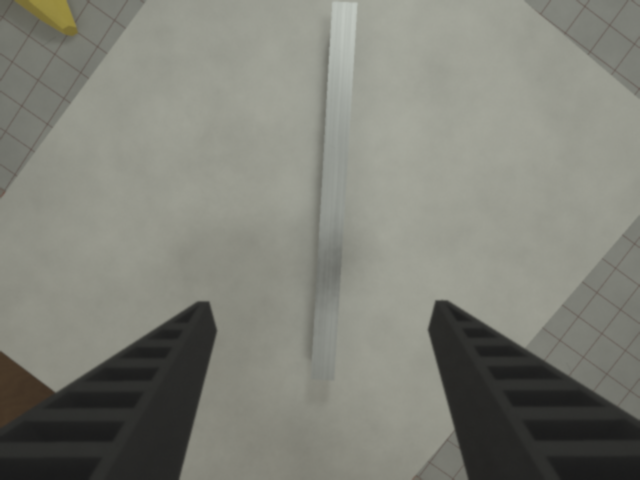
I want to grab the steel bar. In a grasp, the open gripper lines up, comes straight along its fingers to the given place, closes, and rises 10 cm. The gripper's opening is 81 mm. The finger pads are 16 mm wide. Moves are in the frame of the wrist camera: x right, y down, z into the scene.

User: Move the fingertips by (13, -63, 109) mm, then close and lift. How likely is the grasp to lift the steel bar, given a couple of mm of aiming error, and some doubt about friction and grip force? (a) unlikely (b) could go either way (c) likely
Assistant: a
